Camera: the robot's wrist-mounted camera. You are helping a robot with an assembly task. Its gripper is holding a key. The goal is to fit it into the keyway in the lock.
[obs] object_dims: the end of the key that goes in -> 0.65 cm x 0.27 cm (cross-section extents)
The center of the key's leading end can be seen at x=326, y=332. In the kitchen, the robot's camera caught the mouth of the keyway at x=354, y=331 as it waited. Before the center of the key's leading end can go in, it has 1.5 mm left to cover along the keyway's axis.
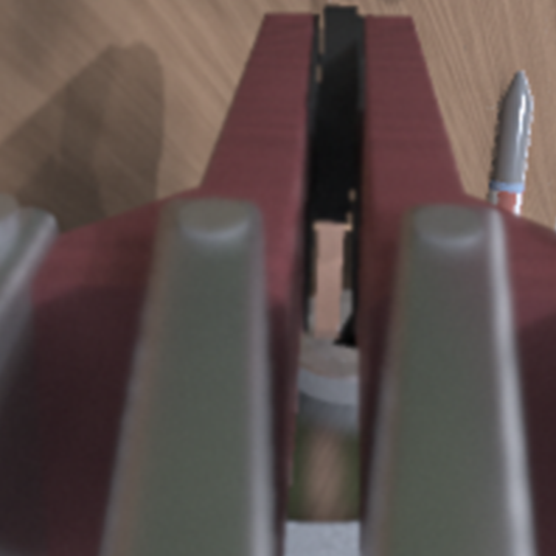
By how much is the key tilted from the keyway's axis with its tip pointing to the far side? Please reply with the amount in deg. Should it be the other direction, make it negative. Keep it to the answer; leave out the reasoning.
+4
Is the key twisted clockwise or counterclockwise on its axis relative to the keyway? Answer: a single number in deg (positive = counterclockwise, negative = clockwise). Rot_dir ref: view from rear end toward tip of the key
+18
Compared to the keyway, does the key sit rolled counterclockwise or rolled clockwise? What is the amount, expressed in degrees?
Counterclockwise, 18°
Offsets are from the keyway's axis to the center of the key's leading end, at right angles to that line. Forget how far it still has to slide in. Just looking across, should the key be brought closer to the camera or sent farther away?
farther away
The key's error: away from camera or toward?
Toward the camera.
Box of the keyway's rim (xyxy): [331, 312, 376, 350]
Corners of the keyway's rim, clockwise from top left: x=350, y=312, x=376, y=318, x=358, y=350, x=331, y=344
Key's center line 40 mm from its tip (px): x=340, y=24
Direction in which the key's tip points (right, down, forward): [-0.04, 0.93, 0.37]
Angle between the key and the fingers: 86°
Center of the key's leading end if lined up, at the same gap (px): x=354, y=320
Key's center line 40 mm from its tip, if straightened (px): x=334, y=14
